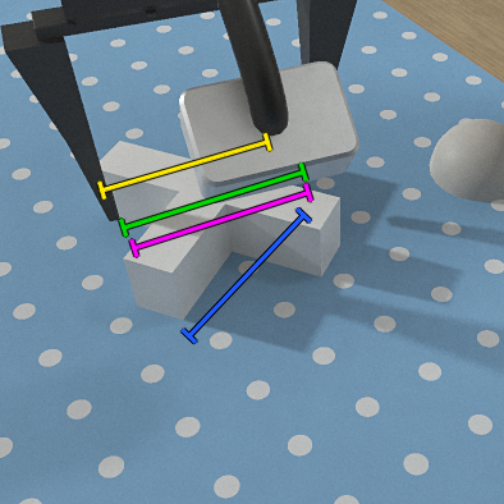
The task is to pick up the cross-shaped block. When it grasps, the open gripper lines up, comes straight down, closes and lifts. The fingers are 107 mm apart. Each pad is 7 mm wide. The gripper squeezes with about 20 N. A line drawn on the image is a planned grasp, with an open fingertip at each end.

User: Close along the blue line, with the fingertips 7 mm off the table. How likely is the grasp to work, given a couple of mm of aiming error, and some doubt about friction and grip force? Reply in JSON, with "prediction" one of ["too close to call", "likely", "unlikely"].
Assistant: {"prediction": "likely"}
